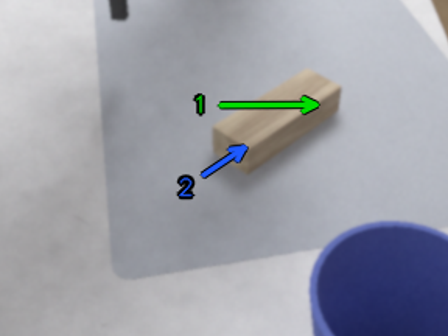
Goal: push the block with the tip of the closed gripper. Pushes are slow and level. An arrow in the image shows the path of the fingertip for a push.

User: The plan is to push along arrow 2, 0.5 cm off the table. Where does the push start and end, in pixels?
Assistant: From (203, 175) to (244, 147)

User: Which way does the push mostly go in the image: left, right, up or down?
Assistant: right

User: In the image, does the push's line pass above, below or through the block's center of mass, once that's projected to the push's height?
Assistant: Through it

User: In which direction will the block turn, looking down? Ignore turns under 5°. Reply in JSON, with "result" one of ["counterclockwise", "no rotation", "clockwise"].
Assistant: {"result": "no rotation"}
